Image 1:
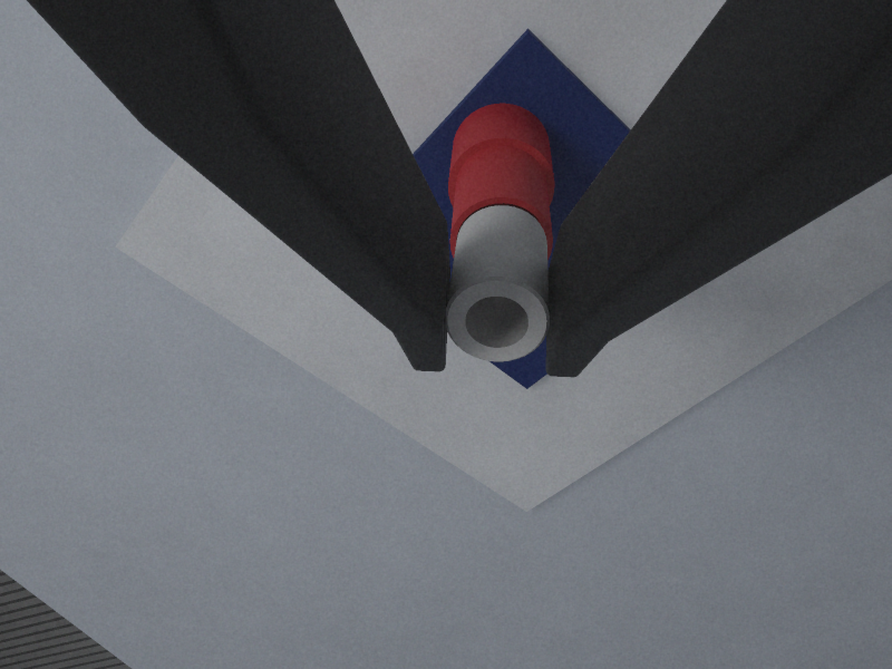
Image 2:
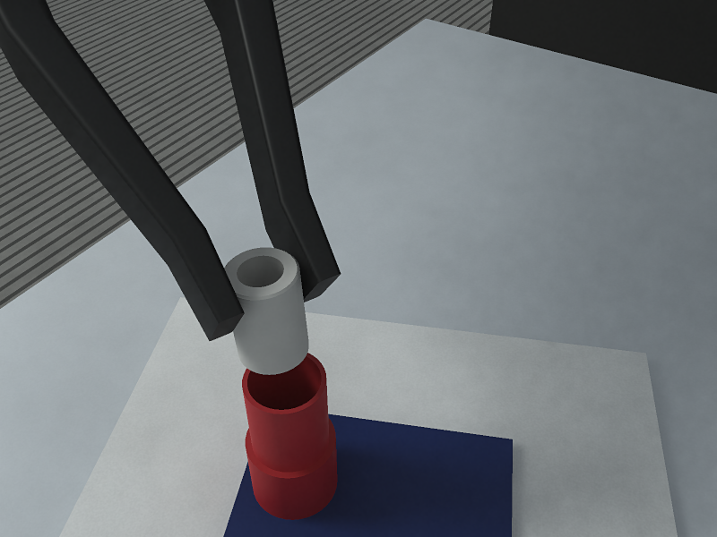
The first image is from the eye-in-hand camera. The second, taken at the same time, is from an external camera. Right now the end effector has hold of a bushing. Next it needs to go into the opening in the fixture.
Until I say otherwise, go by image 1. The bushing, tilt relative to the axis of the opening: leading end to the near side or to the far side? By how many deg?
Far side, 1°
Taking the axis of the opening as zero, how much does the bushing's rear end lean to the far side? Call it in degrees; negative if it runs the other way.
-1
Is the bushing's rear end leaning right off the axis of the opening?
No
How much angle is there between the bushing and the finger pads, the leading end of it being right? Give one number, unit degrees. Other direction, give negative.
2
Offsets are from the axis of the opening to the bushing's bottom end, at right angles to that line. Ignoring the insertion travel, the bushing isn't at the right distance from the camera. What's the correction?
Move it farther from the camera.
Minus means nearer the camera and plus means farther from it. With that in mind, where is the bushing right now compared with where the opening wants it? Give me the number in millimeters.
-4.8 mm
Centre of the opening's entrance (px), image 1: (501, 243)
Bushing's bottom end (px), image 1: (501, 246)
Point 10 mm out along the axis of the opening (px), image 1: (501, 267)
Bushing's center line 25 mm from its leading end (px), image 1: (497, 312)
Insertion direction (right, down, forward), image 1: [0.06, -0.61, 0.79]
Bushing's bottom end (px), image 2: (273, 347)
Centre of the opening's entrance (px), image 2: (284, 379)
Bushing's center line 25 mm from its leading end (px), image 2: (262, 280)
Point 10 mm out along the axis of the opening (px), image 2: (281, 356)
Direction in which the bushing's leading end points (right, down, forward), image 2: [0.04, 0.74, 0.67]
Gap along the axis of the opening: 9.1 mm
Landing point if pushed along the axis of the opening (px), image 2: (276, 368)
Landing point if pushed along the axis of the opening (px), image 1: (501, 225)
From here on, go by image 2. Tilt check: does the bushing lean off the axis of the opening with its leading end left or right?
Right
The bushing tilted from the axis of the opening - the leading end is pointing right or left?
Right
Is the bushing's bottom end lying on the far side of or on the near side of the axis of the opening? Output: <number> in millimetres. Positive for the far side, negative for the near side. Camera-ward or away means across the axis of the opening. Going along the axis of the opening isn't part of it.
4.3
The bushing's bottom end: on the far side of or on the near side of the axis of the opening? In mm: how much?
Far side, 4.3 mm
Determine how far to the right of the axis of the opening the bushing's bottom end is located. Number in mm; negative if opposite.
-1.9
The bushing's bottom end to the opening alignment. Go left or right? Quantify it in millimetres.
Right, 1.9 mm
